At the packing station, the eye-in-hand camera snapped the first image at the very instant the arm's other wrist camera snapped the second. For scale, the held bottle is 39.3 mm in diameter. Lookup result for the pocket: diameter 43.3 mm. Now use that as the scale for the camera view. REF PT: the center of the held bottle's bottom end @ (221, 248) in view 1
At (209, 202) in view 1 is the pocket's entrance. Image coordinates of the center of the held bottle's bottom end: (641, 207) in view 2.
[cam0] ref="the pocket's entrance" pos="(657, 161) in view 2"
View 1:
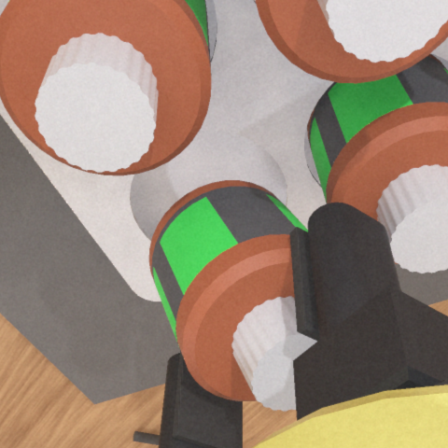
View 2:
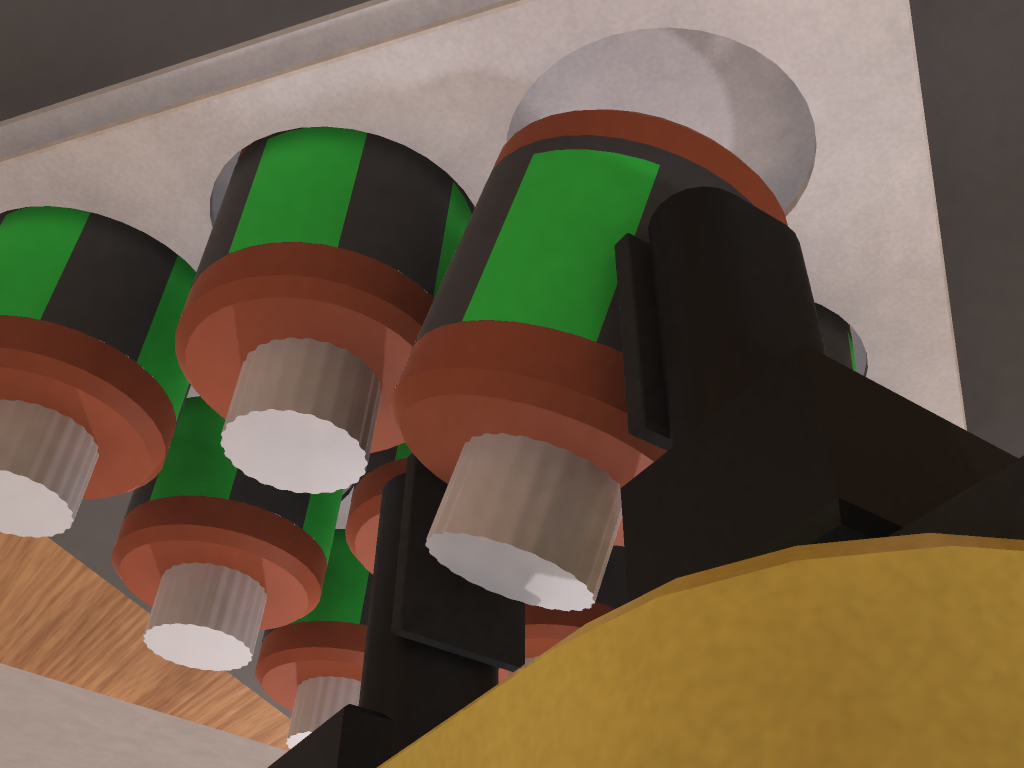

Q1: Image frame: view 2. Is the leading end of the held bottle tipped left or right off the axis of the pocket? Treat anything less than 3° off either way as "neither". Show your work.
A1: Leading end at (641, 207)
50 mm back along its center line: (514, 557)
If it were straight, that would be at (636, 543)
The difference has a component of 126.8 px left
At about 9.45 px/mm, that's 126.8 / 9.45 = 13.4 mm
Its tail end leans asin(13.4 / 50) = 16° that way, so its leading end points right
=> Right
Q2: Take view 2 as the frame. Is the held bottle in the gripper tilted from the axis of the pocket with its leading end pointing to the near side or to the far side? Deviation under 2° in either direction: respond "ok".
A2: Near side
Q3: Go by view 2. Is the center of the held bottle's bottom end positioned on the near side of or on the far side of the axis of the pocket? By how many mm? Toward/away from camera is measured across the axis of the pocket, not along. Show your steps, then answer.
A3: View 2: leading end at (641, 207), pocket at (657, 161)
View 1: leading end at (221, 248), pocket at (209, 202)
Let g be the gap along the axis, d the offset away from view 2's camera, and s the offset to the right in view 2
s ≈ -2.2 mm
In view 2 it looks 5.8 mm out along the axis: 0.64 g + 0.77 d + 0.01 s = 5.8
In view 1 it looks 12.0 mm out along the axis: 0.58 g - 0.81 d + 0.07 s = 12.0
Solving: g = 14.6 mm, d = -4.6 mm
=> Near side, 4.6 mm
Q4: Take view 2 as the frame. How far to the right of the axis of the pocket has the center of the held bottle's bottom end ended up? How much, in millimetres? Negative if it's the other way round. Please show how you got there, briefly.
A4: Leading end at (641, 207), pocket at (657, 161)
Gap along the axis ≈ 14.5 mm
Pushed straight in, it lands at (642, 135)
Its miss has a component of 15.9 px left
Scale that way ≈ 7.22 px/mm
Offset = 15.9 / 7.22 = 2.2 mm
=> -2.2
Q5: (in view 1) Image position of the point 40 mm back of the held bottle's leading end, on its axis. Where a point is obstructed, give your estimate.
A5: (276, 336)
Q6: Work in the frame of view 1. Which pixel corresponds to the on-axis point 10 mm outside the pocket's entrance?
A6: (210, 224)
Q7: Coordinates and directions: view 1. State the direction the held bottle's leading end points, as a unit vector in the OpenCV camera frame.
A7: [-0.31, -0.53, 0.79]
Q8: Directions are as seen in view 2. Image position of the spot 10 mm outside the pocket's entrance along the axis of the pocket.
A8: (657, 210)
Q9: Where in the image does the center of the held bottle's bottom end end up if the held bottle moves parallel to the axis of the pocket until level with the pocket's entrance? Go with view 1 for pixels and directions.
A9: (219, 215)
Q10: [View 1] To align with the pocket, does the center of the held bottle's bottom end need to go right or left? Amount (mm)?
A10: Left, 2.5 mm
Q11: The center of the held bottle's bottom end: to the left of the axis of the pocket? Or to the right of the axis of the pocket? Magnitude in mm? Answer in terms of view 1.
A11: Right, 2.5 mm
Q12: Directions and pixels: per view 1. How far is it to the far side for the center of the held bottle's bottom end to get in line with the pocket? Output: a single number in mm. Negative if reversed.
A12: -4.5
